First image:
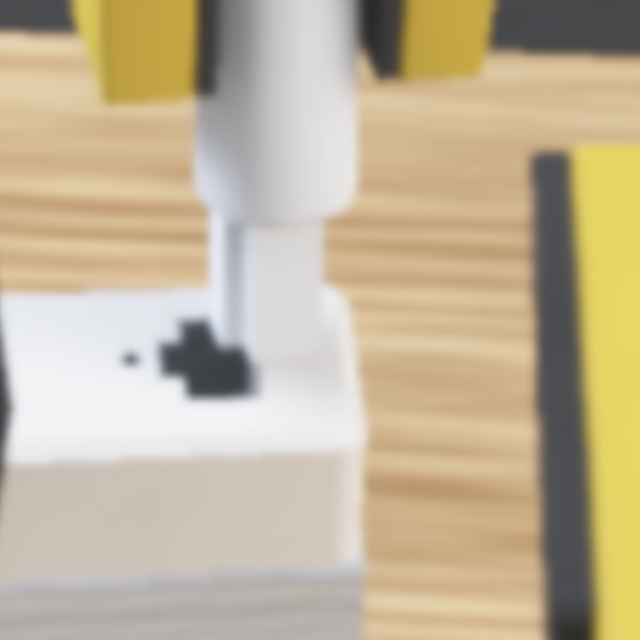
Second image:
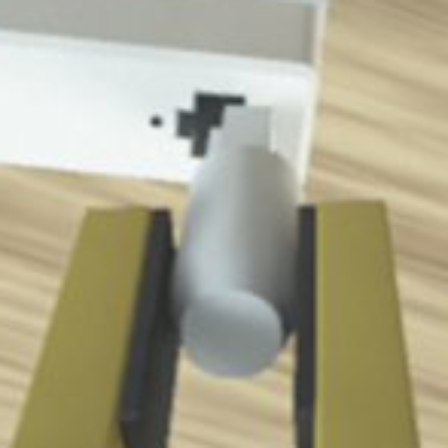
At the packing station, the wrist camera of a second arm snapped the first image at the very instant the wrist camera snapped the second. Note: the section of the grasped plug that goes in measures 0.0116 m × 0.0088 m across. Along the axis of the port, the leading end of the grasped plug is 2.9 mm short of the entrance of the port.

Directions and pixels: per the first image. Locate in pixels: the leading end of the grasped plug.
[272, 330]
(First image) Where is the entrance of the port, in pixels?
[218, 358]
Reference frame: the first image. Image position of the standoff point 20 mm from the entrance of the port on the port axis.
[220, 194]
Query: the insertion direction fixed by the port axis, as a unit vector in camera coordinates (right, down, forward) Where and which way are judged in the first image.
[-0.06, 0.82, 0.56]
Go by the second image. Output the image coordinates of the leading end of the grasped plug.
[252, 142]
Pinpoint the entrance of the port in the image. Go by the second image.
[216, 127]
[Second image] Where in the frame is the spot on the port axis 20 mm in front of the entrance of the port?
[202, 223]
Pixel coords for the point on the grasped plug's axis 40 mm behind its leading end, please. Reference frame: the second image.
[234, 309]
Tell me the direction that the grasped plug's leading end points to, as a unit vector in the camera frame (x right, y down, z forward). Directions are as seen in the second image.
[0.00, -0.47, 0.88]
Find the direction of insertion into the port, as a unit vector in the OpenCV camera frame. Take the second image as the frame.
[0.03, -0.63, 0.78]
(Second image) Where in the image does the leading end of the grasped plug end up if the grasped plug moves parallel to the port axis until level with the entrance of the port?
[253, 129]
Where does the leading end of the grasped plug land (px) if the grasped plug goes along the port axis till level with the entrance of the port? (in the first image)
[272, 353]
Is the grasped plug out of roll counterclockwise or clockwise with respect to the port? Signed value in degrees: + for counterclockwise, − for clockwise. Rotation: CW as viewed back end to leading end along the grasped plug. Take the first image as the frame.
8.6
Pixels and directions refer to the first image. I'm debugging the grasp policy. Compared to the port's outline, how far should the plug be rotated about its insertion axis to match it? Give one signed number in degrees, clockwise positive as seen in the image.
8.6°
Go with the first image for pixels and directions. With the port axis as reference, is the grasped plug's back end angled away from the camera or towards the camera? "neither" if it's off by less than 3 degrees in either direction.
away
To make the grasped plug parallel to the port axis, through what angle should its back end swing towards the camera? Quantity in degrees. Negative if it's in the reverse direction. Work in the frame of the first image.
11.2
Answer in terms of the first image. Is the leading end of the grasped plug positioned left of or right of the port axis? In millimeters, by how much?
right, 5 mm
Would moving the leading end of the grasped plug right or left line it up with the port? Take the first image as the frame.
left
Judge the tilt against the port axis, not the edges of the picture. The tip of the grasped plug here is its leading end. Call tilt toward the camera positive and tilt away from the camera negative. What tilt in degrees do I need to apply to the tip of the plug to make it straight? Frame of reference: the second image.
+11.3°
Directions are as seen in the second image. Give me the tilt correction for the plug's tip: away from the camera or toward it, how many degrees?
Toward the camera, 11.3°
